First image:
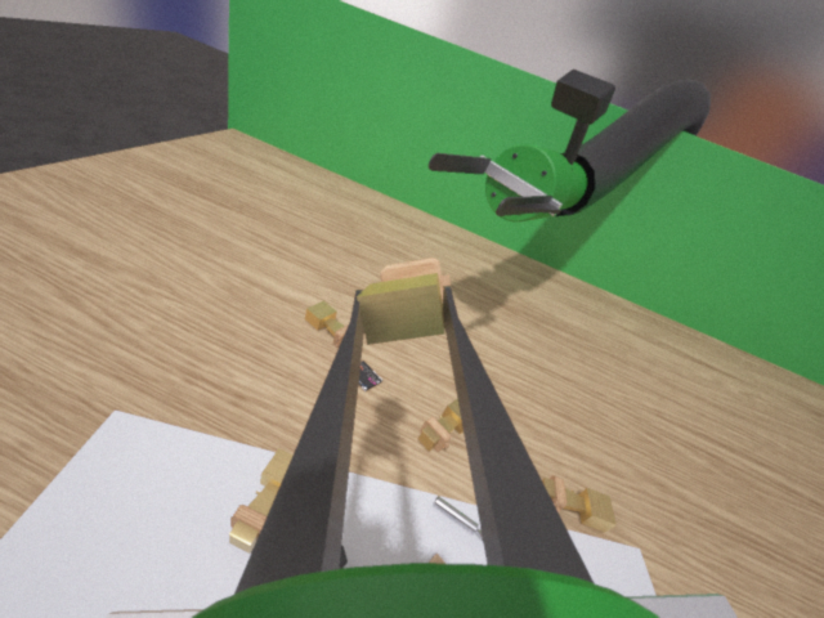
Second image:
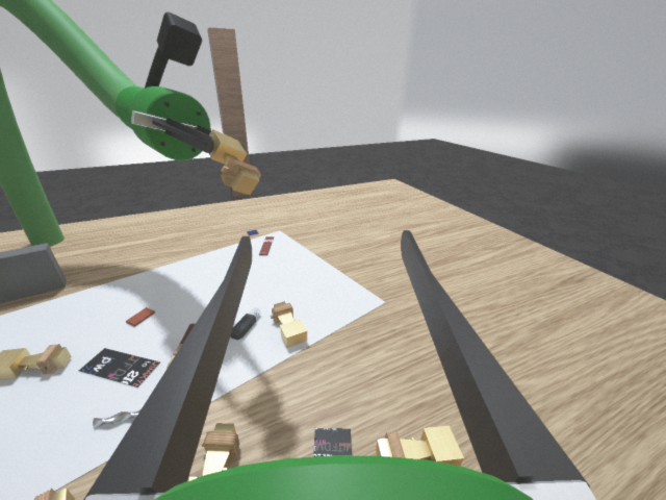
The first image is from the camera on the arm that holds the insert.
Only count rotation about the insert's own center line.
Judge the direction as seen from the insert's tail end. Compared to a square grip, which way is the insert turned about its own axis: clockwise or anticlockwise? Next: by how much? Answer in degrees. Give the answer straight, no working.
Anticlockwise, 8 degrees
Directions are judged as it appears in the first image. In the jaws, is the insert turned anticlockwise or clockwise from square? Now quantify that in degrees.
Anticlockwise, 8 degrees
